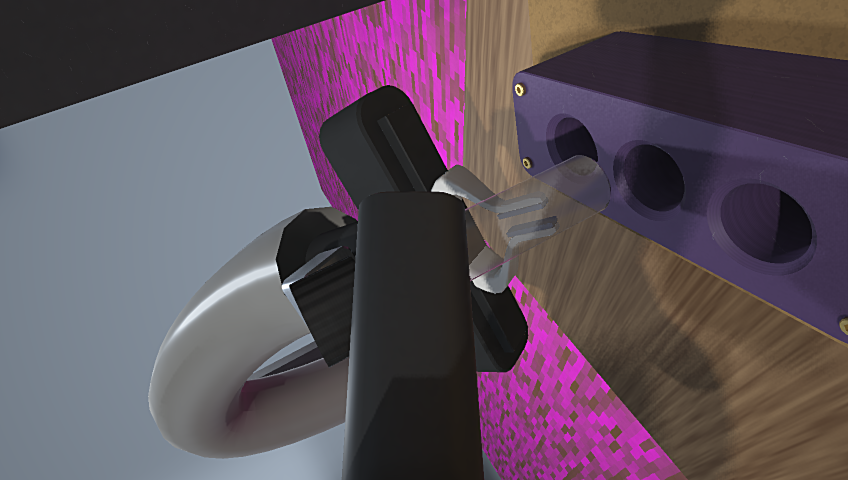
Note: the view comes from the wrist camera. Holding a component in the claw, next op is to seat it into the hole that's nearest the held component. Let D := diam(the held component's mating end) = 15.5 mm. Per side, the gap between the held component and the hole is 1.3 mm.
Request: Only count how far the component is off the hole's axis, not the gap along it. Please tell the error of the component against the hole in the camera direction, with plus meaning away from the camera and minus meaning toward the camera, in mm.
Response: +5 mm
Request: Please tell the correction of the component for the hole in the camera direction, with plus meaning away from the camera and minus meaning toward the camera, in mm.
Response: -5 mm
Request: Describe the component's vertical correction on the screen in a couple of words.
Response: Move it down
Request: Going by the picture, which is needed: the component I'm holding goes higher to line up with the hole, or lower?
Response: lower
